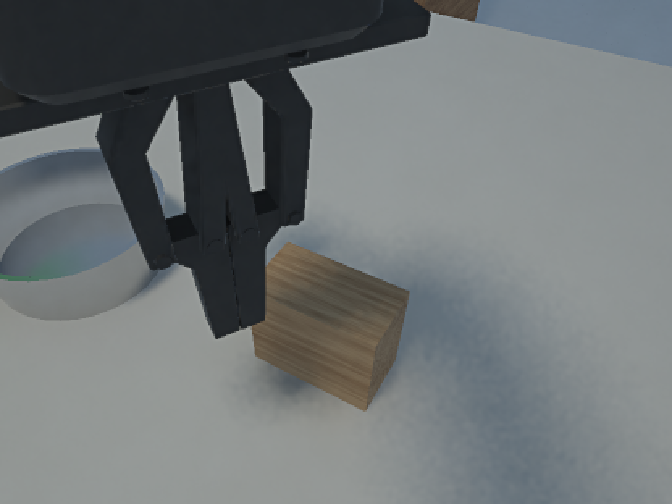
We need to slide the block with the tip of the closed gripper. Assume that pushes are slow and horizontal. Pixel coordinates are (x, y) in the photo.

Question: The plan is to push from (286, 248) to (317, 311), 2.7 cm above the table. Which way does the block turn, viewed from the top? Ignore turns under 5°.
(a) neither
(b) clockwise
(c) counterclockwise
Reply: c
